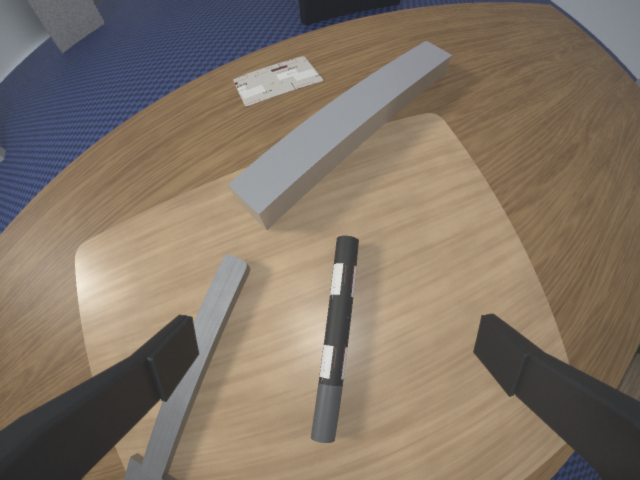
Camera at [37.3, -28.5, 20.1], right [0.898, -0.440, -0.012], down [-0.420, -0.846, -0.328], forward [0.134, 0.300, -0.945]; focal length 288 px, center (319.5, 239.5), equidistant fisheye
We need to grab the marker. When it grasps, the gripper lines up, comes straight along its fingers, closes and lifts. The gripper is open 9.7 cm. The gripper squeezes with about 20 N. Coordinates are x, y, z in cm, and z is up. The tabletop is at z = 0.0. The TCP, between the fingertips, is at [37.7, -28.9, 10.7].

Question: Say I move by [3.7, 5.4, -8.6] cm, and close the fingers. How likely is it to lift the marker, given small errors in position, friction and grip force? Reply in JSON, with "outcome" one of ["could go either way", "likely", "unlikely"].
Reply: {"outcome": "unlikely"}
